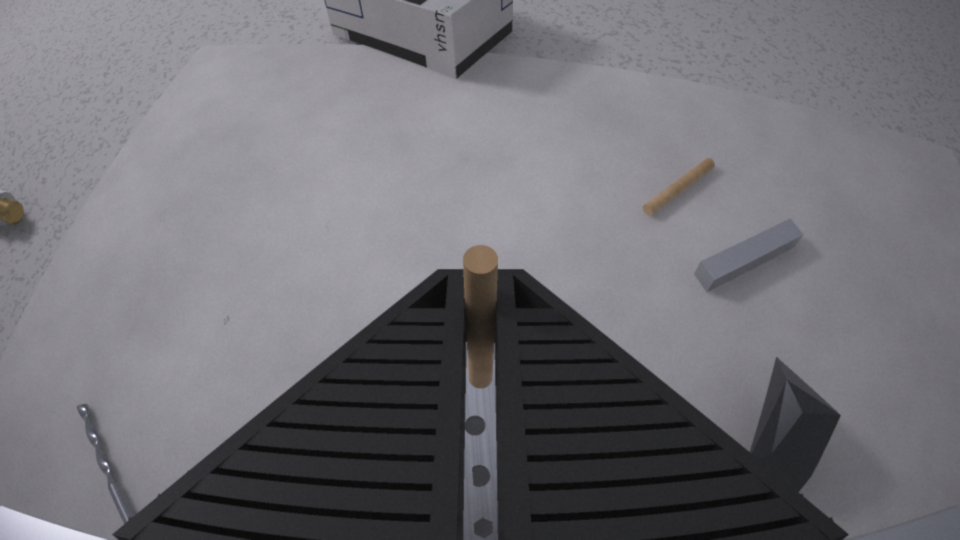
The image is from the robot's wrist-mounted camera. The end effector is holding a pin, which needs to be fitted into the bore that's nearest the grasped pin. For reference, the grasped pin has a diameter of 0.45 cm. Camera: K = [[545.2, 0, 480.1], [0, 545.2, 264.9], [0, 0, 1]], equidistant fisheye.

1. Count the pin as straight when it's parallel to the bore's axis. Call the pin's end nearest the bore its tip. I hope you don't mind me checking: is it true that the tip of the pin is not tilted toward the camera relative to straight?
No

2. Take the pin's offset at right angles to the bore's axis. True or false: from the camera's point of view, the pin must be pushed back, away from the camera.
True

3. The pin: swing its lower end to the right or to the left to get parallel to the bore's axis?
Right

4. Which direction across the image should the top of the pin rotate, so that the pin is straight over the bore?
Left

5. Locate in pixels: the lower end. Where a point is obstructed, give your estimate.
[480, 377]

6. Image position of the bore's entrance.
[475, 425]

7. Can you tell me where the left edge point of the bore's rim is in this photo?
[464, 426]

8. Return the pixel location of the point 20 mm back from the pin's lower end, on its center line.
[480, 327]

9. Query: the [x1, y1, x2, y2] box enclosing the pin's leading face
[468, 366, 492, 388]

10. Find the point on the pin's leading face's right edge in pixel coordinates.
[492, 376]

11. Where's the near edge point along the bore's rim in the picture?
[476, 435]

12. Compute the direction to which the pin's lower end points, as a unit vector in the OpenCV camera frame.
[0.00, 0.57, 0.82]

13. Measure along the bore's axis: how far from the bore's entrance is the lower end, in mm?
35 mm

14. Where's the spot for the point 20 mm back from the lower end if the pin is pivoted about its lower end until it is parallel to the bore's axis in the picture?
[476, 332]

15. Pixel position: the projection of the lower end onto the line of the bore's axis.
[466, 375]
